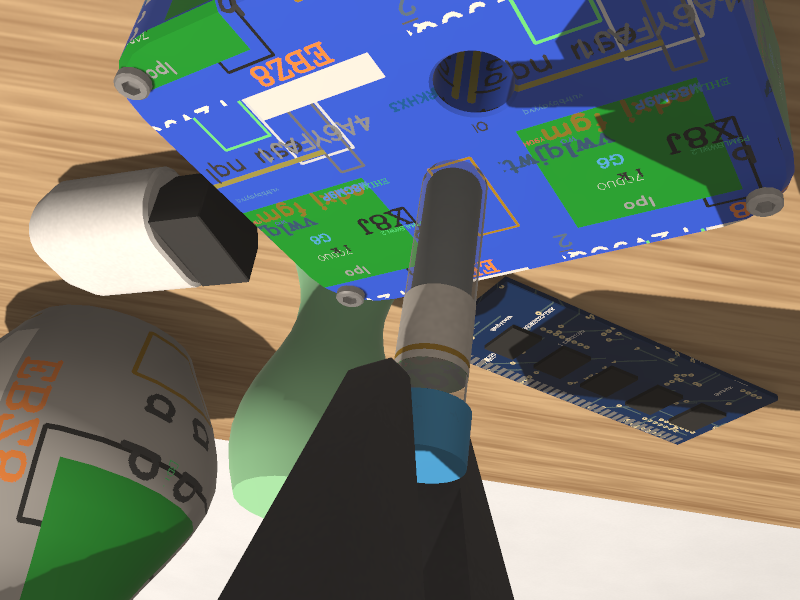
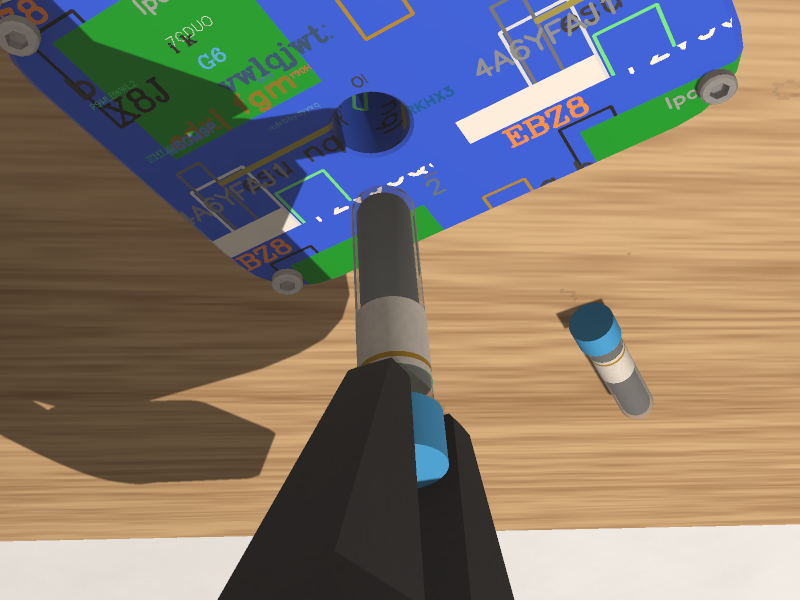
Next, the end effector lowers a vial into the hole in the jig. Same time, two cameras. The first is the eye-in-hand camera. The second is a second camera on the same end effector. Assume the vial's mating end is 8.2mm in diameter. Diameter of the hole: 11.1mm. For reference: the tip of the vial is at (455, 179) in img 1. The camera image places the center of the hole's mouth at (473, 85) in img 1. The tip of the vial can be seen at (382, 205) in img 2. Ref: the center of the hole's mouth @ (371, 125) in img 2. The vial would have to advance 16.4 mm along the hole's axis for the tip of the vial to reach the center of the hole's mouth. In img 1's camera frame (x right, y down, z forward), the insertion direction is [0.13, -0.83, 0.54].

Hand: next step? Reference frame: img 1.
It's lined up and straight, so guide it straight in.
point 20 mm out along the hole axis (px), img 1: (459, 200)
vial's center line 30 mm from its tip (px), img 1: (428, 392)
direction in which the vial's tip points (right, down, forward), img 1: [0.13, -0.83, 0.54]
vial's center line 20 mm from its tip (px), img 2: (391, 327)
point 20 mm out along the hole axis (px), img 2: (378, 227)
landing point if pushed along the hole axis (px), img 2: (376, 123)
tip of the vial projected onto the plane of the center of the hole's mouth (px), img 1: (467, 86)
